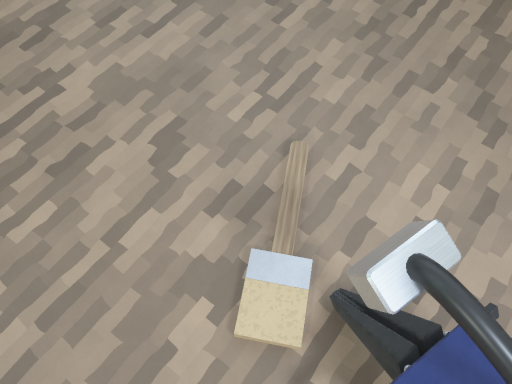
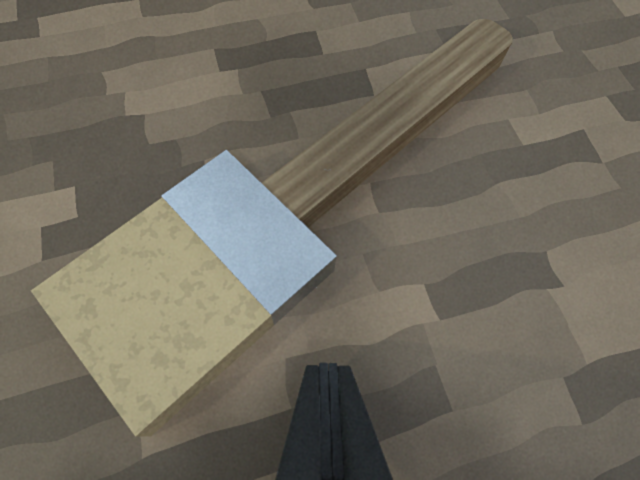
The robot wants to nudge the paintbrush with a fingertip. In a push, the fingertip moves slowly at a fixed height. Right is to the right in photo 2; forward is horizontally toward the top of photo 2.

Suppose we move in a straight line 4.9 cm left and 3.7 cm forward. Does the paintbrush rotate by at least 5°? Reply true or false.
true
